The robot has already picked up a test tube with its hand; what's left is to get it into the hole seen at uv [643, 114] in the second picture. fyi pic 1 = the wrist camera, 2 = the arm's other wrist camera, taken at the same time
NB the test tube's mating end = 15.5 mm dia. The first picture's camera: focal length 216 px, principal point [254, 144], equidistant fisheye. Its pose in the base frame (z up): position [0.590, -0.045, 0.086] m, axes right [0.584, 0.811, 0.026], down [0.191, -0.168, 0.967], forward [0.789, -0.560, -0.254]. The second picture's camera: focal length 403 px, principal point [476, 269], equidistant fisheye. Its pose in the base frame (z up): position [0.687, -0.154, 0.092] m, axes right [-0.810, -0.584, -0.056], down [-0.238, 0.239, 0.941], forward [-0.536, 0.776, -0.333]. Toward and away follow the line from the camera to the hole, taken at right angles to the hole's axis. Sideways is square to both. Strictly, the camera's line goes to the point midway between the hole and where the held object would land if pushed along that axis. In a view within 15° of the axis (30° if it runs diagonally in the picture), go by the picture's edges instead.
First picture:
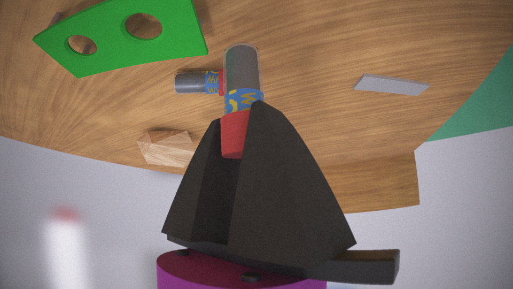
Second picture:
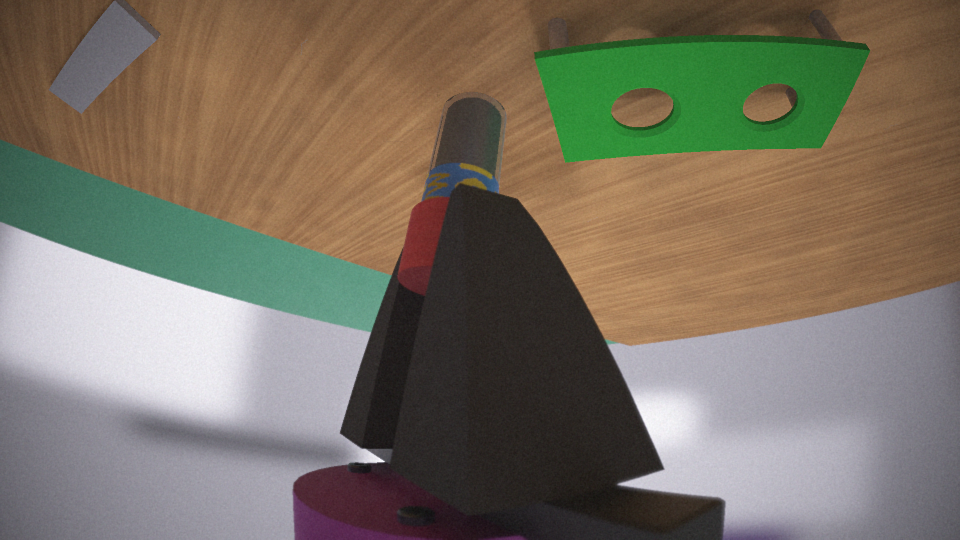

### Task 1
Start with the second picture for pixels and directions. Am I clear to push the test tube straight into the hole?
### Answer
Not yet. Tilt the test tube's tail end 3 degrees to the right and 3 degrees further from the camera, pivoting on its tip. Shift the test tube 42.5 mm to the right and 11.1 mm further from the camera. Then push it straight in.
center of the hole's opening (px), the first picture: [142, 29]
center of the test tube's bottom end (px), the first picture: [241, 51]
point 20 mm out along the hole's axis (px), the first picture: [130, 67]
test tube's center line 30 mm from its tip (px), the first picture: [245, 117]
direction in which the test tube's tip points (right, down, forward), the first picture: [-0.07, -0.98, 0.19]
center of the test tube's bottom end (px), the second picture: [474, 112]
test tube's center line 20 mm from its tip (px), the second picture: [463, 178]
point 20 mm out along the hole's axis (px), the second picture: [656, 177]
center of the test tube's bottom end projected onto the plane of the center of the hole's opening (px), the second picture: [476, 95]
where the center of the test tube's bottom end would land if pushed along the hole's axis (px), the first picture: [241, 41]
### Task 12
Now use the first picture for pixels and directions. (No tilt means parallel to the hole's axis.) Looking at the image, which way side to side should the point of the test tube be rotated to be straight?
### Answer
Right
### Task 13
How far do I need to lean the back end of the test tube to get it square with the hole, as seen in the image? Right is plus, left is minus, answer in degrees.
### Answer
-4°
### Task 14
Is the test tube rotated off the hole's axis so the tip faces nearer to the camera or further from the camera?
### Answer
nearer
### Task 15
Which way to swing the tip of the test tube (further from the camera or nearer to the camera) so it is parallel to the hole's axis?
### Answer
further
